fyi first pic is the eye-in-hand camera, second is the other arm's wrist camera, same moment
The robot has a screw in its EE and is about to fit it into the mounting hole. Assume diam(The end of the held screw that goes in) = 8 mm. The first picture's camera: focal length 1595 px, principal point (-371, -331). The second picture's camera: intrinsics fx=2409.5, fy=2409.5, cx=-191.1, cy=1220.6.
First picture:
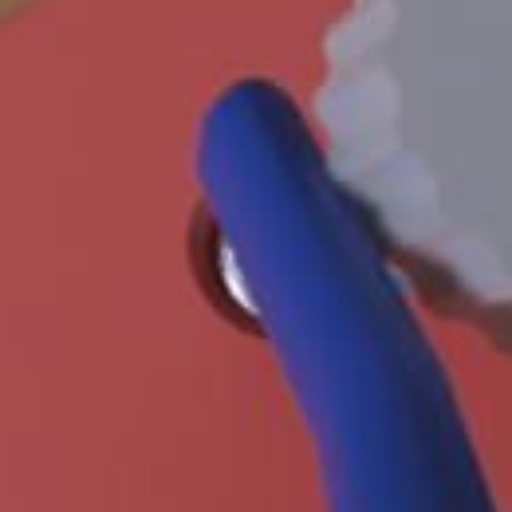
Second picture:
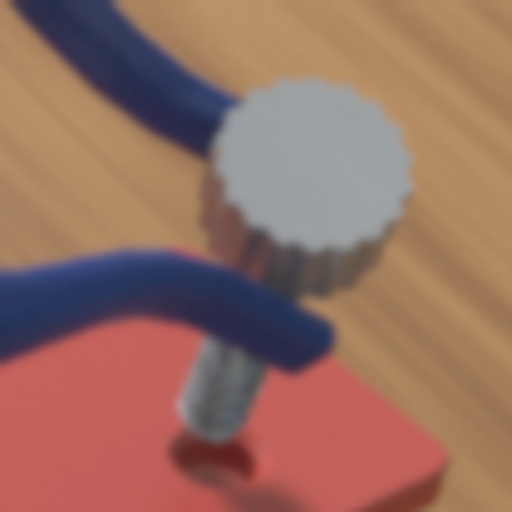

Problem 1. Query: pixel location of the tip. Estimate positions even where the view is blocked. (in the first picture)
(281, 264)

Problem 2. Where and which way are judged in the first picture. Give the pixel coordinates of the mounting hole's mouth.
(278, 251)

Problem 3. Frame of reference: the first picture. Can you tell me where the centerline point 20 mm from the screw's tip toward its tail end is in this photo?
(409, 201)

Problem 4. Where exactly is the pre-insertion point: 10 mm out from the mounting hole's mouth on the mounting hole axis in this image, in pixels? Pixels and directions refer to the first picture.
(274, 226)

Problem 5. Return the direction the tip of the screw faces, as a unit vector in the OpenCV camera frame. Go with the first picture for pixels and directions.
[0.02, 0.49, 0.87]

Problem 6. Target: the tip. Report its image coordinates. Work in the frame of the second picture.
(213, 411)

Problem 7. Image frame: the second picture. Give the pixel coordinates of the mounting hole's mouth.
(219, 455)

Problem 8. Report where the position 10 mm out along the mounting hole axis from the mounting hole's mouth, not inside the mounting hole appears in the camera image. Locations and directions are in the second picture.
(233, 381)

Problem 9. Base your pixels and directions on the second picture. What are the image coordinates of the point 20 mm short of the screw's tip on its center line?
(258, 301)

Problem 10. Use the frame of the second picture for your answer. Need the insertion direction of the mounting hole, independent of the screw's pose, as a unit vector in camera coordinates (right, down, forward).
[-0.02, 0.55, 0.83]

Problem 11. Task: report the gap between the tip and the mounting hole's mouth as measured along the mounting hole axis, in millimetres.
6.2

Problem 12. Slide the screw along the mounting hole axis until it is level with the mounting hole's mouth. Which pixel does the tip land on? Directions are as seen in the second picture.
(204, 457)

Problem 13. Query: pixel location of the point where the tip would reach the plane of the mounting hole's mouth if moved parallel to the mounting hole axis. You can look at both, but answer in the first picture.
(283, 278)

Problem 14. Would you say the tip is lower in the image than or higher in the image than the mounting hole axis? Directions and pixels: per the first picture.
Lower
